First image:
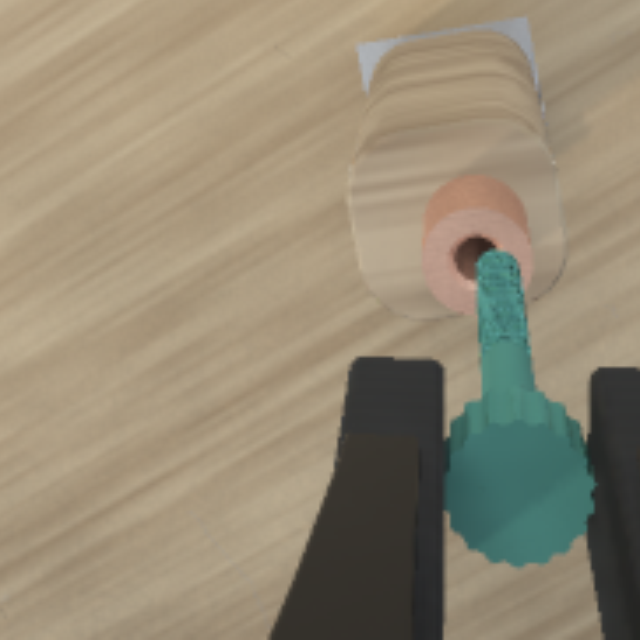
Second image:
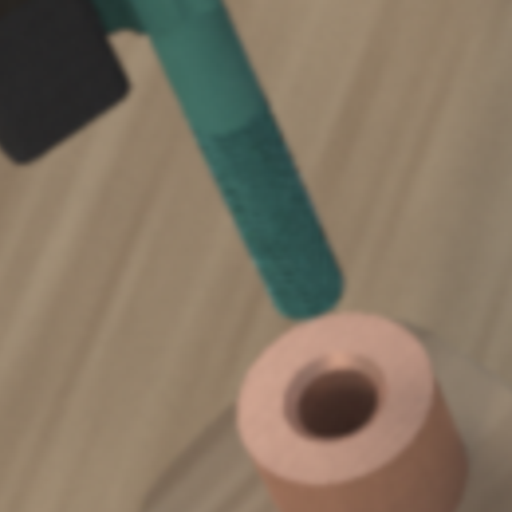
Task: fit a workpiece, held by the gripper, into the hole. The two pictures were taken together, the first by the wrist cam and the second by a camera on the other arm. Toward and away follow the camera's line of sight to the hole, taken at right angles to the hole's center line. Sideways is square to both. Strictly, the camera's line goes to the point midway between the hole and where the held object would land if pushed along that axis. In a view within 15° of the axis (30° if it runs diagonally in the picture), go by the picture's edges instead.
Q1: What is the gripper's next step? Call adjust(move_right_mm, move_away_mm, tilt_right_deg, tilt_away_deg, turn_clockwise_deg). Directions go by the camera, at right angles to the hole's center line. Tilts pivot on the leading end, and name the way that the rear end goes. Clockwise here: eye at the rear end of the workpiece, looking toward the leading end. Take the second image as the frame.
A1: adjust(-1.6, -3.5, 0, 0, 0)
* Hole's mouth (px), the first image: (477, 262)
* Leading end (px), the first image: (497, 270)
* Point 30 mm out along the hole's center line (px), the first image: (484, 380)
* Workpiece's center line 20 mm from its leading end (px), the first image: (505, 350)
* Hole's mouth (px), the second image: (334, 397)
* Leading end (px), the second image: (309, 291)
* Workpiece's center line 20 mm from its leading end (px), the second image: (237, 132)
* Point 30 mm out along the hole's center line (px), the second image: (227, 165)
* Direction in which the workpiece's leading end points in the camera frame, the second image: [0.20, 0.61, 0.77]
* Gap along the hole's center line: 9 mm
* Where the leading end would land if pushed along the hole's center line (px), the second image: (338, 355)
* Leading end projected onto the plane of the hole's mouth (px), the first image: (495, 241)
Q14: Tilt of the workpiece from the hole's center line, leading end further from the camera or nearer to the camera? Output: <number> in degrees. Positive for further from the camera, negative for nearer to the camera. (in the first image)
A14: 0
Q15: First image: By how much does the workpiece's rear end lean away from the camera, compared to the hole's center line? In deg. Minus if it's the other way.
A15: 0
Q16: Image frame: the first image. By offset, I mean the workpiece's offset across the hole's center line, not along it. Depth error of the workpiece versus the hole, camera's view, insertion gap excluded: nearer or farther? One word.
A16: nearer
